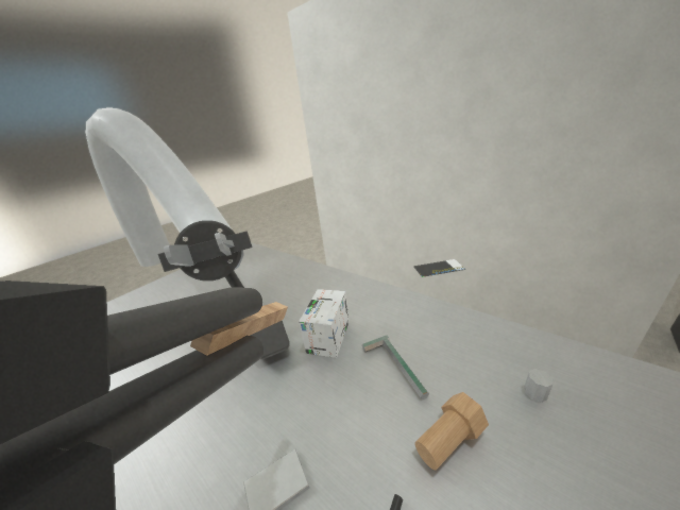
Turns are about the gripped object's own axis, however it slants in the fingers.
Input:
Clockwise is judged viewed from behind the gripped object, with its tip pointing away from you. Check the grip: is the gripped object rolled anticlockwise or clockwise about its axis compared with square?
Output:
clockwise
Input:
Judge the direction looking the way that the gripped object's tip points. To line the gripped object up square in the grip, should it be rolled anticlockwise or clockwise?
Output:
anticlockwise
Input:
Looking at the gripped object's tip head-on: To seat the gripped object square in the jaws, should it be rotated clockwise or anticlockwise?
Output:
clockwise
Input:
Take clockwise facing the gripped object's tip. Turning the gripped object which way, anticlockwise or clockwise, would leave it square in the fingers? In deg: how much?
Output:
19 deg clockwise
